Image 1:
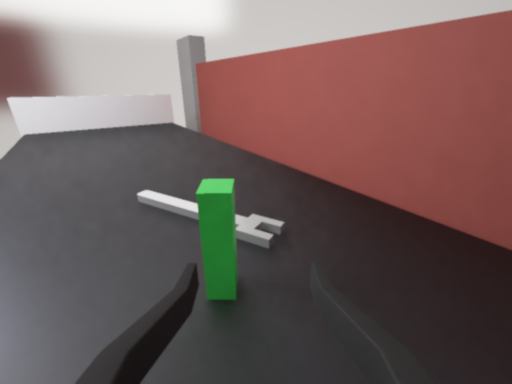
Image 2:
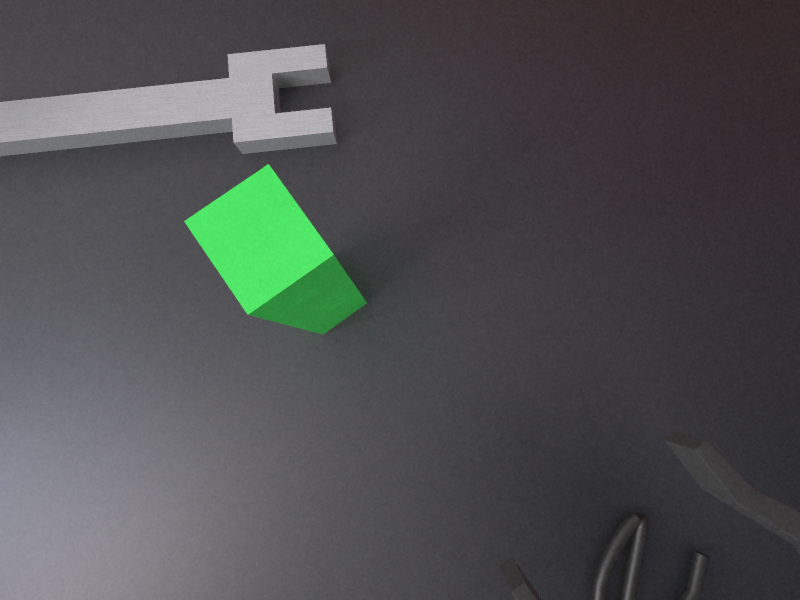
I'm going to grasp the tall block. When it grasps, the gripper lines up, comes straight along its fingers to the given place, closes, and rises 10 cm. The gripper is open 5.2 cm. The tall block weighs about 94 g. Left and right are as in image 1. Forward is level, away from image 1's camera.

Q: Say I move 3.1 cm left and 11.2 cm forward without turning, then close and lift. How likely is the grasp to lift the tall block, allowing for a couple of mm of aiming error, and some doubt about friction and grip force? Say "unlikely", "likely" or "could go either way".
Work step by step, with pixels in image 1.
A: Open fingertips: (190, 184) and (249, 184)
Their height above the table: 11.5 cm
Way in: clear.
The fingers overlap it by 2.0 cm from their tips.
Width at the pads: 2.7 cm
Once gripped, the pads press on it head-on.
Weight: about 94 g
Center of mass: (220, 241)
The pads can hold that.
Answer: likely
